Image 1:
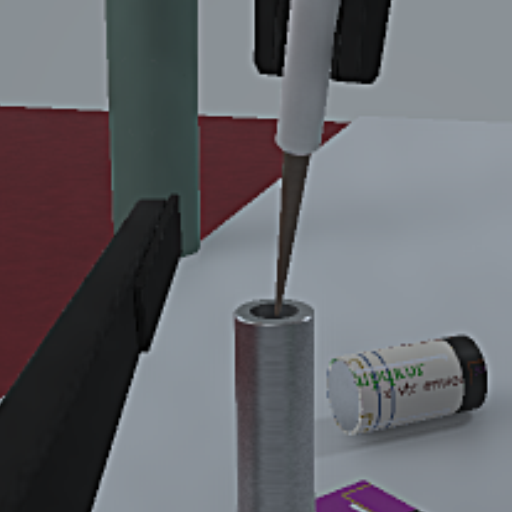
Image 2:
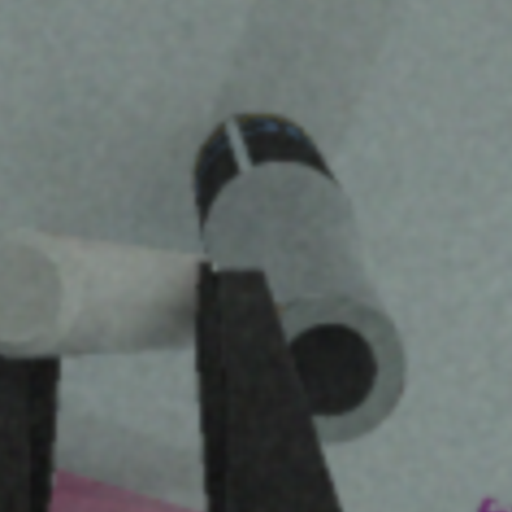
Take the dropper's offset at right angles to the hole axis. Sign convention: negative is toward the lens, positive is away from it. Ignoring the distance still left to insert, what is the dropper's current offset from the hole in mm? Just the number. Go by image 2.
-9.1
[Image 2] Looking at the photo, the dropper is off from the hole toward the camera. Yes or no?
Yes
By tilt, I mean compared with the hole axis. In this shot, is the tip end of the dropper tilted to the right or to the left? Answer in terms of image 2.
It's tilted to the right.
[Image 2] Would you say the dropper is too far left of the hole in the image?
Yes
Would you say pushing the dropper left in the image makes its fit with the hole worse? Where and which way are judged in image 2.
Yes
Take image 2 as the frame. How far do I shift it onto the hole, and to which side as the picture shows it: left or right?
2.8 mm to the right
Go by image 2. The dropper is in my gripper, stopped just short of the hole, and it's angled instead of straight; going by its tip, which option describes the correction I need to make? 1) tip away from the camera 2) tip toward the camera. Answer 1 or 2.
2
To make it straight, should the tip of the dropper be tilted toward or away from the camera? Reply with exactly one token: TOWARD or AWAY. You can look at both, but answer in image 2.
TOWARD
